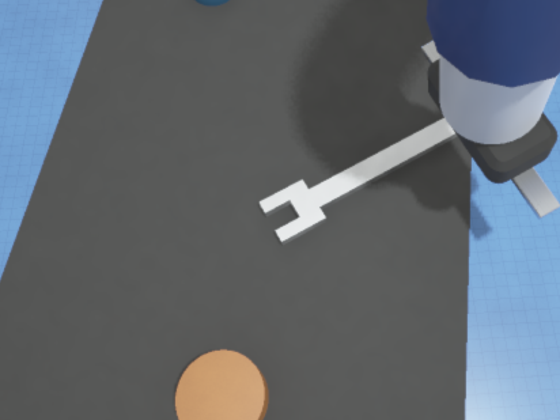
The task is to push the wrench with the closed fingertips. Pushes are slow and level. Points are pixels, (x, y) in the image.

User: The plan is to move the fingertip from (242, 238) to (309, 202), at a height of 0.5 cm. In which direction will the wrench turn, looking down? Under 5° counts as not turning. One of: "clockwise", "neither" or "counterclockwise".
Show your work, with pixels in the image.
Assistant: In the image, it goes mostly right.
The center of mass is at (370, 170).
The push's line passes through the center of mass.
Pushing right, through the center of mass, slides it with almost no turn.
Answer: neither
